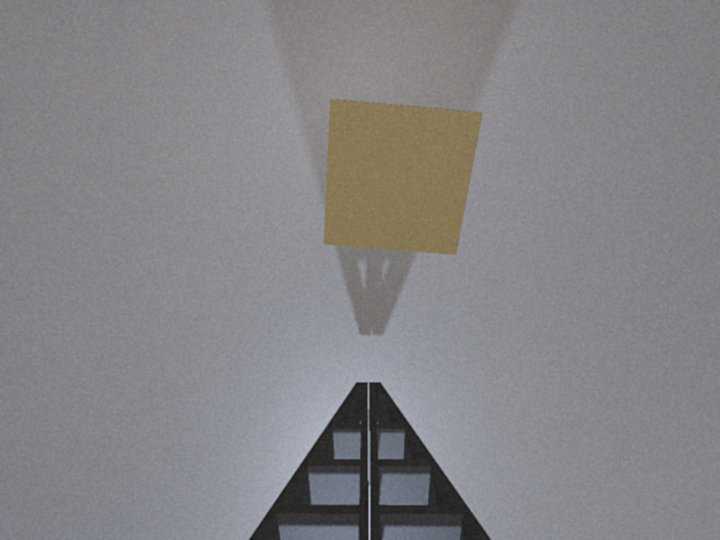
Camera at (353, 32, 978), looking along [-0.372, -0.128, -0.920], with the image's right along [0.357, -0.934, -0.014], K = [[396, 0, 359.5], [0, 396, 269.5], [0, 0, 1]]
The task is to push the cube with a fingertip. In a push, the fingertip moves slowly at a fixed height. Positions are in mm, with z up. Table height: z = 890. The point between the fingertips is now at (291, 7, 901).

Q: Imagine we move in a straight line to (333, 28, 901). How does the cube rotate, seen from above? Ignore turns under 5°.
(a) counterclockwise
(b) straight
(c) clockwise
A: c

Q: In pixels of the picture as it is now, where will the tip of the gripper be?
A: (346, 212)

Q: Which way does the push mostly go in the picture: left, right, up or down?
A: up

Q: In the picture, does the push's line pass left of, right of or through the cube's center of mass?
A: Left of it

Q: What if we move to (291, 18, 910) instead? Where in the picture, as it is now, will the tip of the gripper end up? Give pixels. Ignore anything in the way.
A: (322, 412)

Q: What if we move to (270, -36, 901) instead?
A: (485, 502)

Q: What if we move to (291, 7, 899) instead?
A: (368, 394)

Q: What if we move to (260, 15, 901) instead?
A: (300, 475)
